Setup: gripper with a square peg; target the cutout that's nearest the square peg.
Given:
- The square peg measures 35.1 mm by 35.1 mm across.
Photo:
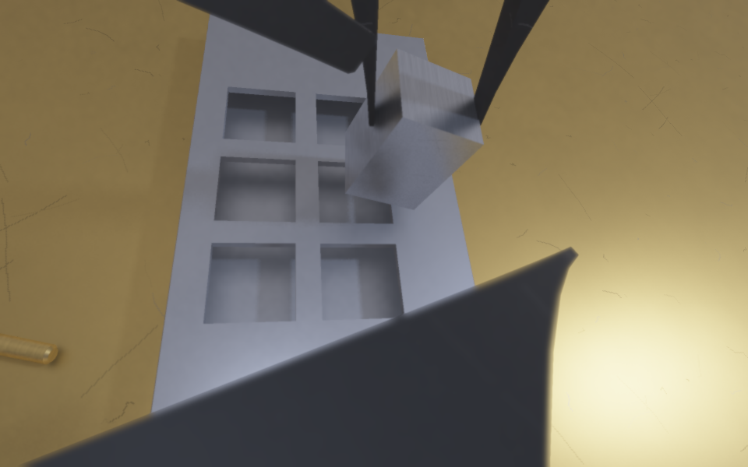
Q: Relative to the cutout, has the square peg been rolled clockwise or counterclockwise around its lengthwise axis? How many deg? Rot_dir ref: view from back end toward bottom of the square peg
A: 3 degrees clockwise
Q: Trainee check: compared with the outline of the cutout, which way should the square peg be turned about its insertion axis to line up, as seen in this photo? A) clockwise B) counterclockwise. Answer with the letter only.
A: B
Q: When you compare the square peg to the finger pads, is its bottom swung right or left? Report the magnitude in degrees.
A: 25 degrees left
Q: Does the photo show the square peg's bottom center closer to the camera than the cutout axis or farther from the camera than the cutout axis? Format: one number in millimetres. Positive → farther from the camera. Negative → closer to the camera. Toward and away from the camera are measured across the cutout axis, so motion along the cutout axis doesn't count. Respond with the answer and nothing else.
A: +5
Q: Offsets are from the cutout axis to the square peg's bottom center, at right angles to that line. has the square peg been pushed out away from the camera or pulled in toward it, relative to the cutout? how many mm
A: pushed out away from the camera, 5 mm
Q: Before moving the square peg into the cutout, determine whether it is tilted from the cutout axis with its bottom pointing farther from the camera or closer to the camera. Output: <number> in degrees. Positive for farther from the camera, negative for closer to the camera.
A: -4
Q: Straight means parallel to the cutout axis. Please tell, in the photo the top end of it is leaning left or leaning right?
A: right
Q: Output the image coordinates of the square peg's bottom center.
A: [379, 170]
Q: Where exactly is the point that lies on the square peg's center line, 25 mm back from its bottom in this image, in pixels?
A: [405, 138]
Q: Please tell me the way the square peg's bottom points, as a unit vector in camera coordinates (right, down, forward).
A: [-0.44, 0.44, 0.79]
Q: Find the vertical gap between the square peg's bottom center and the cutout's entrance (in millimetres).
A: 16
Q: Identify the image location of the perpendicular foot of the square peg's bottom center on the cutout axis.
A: [359, 173]
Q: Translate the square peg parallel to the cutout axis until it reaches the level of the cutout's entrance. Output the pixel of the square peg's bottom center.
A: [373, 189]
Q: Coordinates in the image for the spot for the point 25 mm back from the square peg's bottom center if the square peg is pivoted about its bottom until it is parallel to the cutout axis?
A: [391, 135]
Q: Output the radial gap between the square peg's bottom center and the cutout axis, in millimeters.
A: 10
